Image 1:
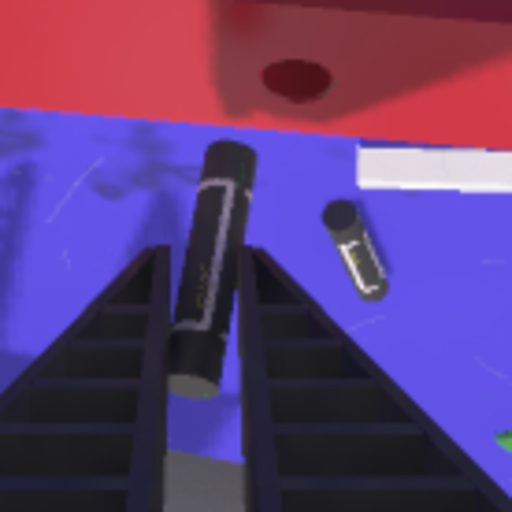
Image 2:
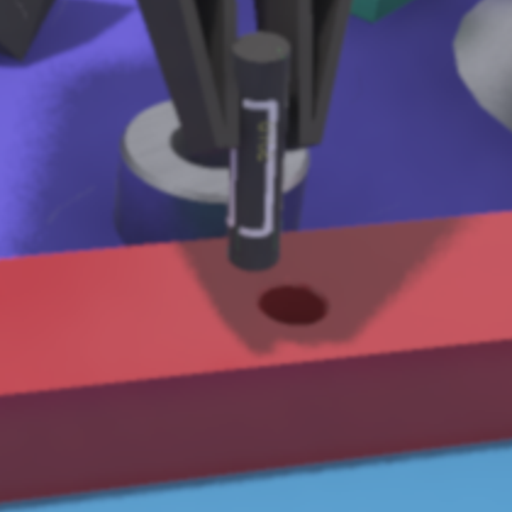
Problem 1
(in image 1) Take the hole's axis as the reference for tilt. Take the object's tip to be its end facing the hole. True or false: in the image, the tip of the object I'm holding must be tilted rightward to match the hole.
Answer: False

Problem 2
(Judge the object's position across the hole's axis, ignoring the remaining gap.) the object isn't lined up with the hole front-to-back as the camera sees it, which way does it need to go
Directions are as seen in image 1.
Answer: forward, toward the camera

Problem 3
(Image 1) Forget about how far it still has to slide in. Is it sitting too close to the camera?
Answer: No

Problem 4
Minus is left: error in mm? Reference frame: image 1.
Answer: -7.0 mm
